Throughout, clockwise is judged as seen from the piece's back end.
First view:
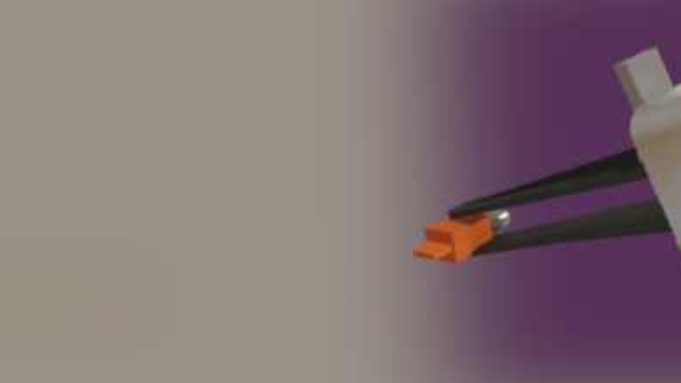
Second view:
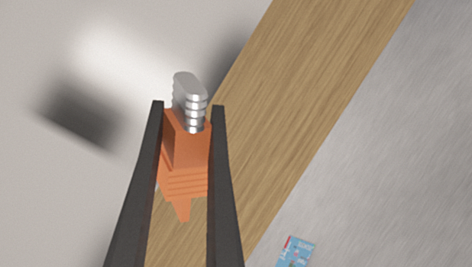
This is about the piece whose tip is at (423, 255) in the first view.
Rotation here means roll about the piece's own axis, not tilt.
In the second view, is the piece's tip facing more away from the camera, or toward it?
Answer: away
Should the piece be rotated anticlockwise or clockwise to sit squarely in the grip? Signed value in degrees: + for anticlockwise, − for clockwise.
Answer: -20
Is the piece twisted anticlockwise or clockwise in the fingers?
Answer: anticlockwise
